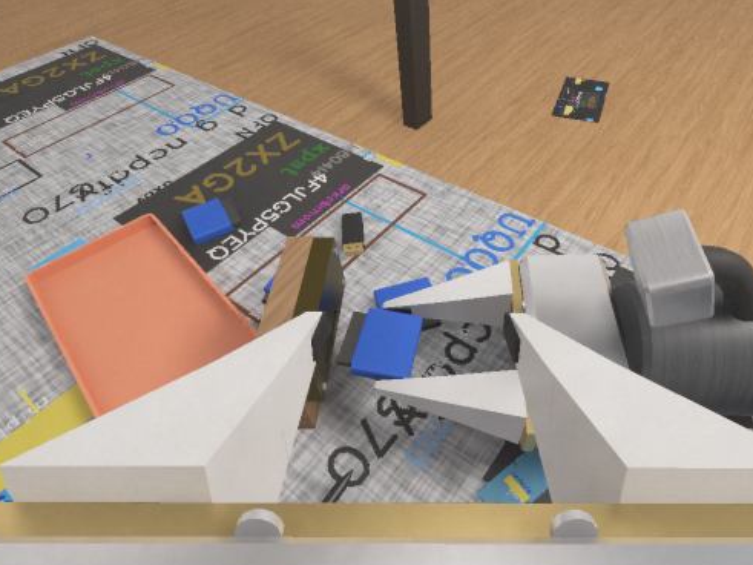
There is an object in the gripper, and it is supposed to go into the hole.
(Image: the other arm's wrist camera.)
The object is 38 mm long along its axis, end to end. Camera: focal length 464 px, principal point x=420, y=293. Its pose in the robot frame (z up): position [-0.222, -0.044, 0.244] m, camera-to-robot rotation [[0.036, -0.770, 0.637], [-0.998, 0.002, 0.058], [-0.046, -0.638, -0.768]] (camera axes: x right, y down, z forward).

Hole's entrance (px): x=331, y=335
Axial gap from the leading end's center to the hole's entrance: 8.2 mm
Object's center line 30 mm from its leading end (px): x=401, y=347
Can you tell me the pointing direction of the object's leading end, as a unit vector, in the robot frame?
[0.16, 0.98, 0.09]
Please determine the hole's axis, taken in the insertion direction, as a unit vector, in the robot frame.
[0.00, 1.00, 0.00]
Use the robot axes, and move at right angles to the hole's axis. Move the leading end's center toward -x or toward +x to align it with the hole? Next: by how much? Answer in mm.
+x, 1.2 mm
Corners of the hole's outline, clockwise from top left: x=334, y=308, x=336, y=314, x=327, y=365, x=324, y=359
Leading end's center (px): x=345, y=336
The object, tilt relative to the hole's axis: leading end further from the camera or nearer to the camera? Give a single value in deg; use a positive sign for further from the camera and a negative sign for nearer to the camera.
+1
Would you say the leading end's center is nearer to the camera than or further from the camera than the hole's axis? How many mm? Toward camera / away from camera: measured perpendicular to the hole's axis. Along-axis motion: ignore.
Hard to tell from this view: probably between 10.0 mm nearer and 5.0 mm further. A closer look or another angle would help.
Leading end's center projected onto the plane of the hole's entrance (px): x=330, y=336
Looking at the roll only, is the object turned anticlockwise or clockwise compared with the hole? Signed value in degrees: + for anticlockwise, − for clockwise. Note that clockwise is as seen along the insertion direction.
+1
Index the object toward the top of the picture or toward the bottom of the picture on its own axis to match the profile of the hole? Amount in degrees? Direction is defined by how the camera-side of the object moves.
Up, 1°
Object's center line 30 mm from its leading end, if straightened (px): x=402, y=337
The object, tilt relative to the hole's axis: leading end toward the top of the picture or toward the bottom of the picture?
Up
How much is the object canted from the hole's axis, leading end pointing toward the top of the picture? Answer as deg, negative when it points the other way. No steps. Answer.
+10
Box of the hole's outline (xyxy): [324, 308, 336, 365]
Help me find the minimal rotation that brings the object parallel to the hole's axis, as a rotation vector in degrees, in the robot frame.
[-5, 0, 9]
